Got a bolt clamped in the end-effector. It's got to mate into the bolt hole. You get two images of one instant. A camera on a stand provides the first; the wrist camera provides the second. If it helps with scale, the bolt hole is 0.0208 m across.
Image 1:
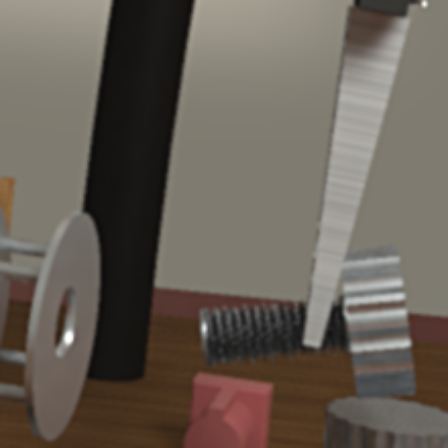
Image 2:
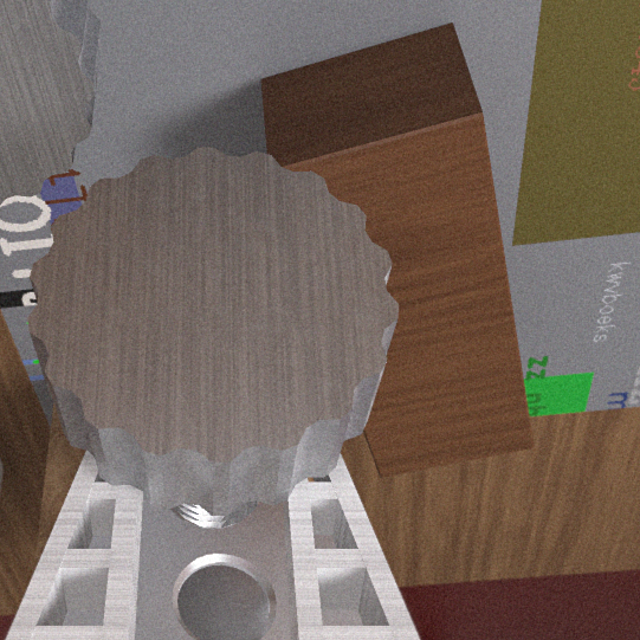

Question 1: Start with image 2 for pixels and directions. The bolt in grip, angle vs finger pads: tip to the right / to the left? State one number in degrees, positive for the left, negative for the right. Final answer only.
0
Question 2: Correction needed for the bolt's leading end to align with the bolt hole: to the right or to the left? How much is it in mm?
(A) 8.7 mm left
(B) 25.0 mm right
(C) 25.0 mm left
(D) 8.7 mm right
D
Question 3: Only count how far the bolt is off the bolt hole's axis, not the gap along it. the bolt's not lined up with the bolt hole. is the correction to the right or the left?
to the right
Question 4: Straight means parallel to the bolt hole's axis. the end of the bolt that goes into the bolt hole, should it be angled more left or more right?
left
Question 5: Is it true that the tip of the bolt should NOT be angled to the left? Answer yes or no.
no
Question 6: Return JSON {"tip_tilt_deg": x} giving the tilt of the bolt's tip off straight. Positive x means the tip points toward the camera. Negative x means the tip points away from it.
{"tip_tilt_deg": -14}
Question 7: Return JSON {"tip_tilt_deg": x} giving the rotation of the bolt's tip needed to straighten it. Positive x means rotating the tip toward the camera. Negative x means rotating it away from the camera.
{"tip_tilt_deg": 14}
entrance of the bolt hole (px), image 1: (65, 321)
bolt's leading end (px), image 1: (204, 338)
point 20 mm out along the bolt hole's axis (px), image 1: (123, 330)
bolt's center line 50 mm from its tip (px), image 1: (355, 323)
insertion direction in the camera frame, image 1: [-0.96, -0.10, 0.27]
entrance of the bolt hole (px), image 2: (224, 600)
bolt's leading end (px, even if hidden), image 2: (212, 481)
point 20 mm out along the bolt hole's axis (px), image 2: (238, 554)
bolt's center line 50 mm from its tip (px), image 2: (212, 351)
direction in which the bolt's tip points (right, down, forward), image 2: [0.00, 0.48, 0.88]
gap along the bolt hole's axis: 45.4 mm
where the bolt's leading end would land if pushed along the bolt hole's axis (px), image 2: (184, 597)
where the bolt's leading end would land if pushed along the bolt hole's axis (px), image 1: (73, 317)
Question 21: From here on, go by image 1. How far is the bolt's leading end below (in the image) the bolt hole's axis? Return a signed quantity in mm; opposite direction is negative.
-1.7
